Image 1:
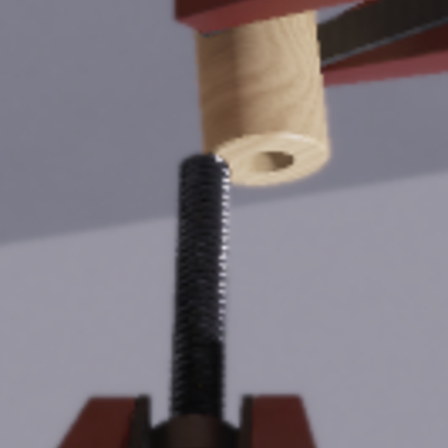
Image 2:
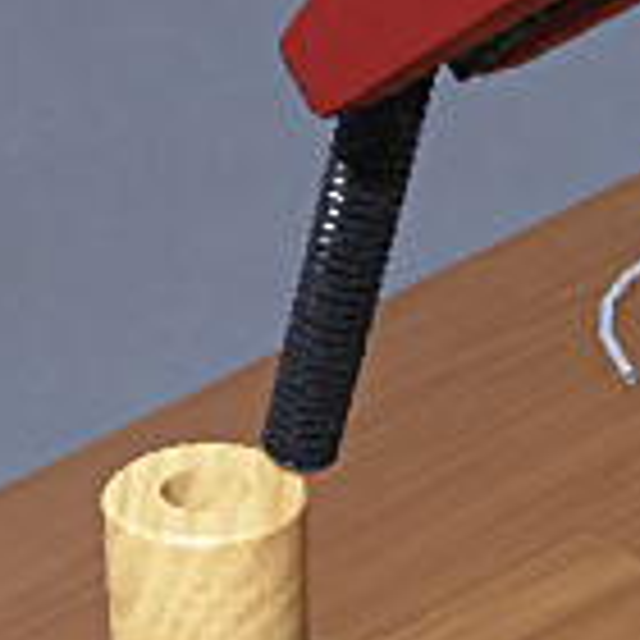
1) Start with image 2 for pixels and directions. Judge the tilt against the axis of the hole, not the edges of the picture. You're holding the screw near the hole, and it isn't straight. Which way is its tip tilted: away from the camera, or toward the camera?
away
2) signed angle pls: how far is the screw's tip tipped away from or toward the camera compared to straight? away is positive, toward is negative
+5°
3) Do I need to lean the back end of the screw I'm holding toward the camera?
No.
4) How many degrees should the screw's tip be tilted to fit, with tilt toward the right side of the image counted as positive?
12°
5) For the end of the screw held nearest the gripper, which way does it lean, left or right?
right
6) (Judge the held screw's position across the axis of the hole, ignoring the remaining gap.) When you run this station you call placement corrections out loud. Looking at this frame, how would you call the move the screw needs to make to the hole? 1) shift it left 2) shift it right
1
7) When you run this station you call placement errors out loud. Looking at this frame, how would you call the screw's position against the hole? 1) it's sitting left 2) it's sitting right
2
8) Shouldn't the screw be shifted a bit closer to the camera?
Yes
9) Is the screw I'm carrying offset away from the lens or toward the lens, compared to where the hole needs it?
It's offset away from the lens.
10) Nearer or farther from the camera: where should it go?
nearer
